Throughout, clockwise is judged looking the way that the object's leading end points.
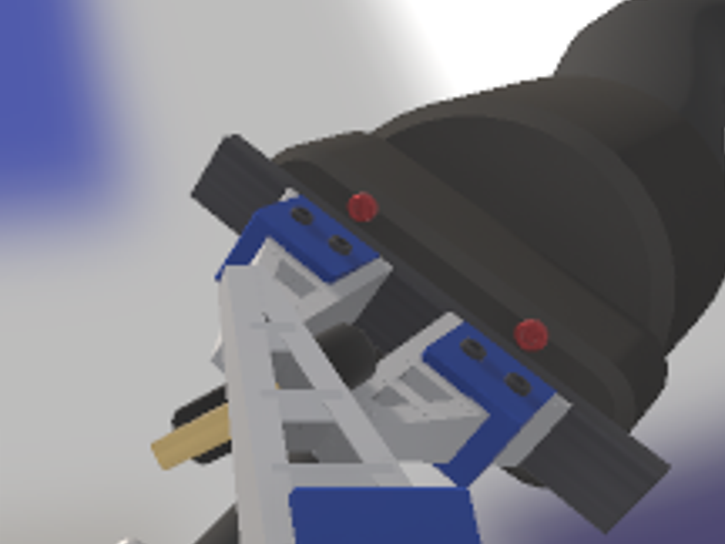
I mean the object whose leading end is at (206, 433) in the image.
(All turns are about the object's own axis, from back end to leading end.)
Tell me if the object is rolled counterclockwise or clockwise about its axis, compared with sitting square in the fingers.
counterclockwise
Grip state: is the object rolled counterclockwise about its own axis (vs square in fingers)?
yes
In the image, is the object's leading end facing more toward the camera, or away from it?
toward
